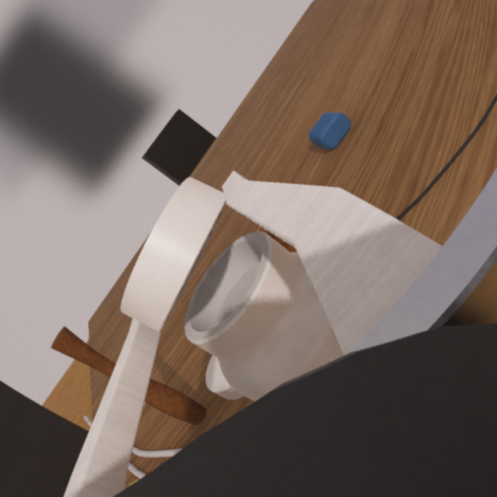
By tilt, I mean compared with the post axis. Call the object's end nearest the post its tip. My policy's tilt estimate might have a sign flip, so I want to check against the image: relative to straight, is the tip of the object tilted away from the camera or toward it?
The tip is tilted toward the camera.
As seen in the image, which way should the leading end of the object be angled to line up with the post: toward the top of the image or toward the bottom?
bottom
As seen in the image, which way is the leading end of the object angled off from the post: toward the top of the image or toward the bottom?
top
